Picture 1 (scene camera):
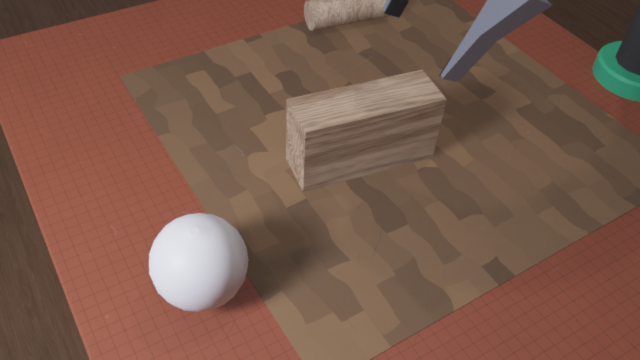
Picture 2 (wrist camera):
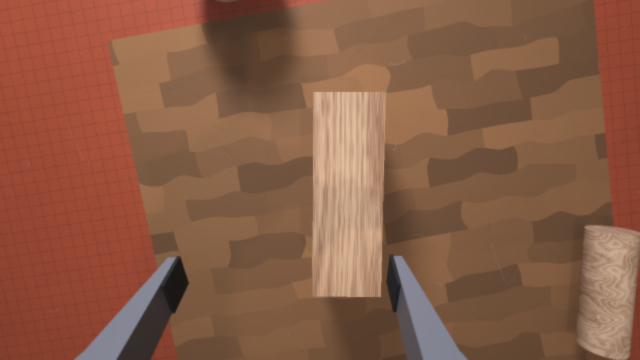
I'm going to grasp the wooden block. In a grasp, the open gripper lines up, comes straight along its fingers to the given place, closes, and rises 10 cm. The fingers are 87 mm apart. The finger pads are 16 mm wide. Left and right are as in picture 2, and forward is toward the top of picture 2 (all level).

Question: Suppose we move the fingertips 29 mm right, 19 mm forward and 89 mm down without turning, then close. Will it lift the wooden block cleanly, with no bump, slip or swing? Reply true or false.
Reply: true

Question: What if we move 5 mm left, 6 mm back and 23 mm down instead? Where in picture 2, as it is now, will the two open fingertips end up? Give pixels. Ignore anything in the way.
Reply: (196, 263) and (369, 262)

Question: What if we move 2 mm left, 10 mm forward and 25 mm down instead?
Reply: (202, 231) and (374, 230)

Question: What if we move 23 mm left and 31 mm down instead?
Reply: (167, 247) and (331, 246)

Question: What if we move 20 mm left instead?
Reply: (140, 269) and (341, 267)

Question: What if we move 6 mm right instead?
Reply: (199, 269) and (402, 268)

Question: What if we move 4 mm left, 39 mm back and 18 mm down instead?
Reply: (197, 331) and (371, 330)

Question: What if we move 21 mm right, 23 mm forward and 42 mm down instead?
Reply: (254, 201) and (411, 199)

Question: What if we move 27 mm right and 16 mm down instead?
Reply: (256, 257) and (438, 256)
